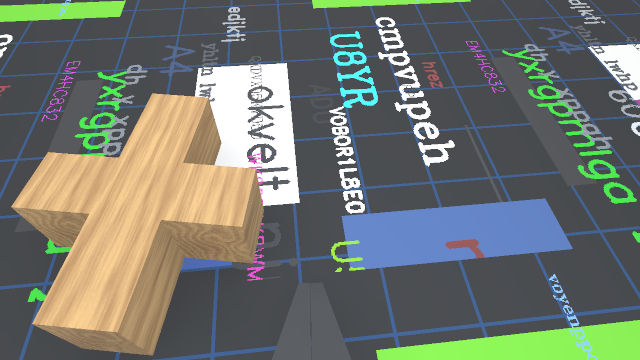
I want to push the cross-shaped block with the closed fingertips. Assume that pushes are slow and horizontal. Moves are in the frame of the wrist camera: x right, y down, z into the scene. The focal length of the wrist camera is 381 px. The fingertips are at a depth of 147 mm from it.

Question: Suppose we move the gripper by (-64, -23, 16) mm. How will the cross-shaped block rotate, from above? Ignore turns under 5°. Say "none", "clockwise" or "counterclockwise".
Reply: none

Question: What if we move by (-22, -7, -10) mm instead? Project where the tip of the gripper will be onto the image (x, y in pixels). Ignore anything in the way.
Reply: (248, 287)
